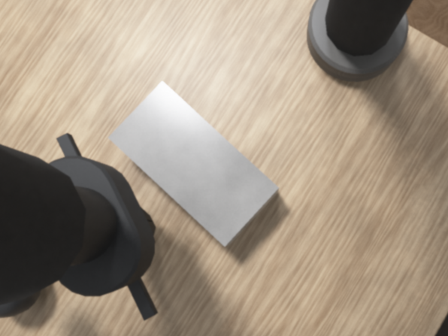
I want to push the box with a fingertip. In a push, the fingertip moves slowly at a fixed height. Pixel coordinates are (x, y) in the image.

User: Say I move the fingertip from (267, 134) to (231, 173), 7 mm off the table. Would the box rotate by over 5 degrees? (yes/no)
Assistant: yes
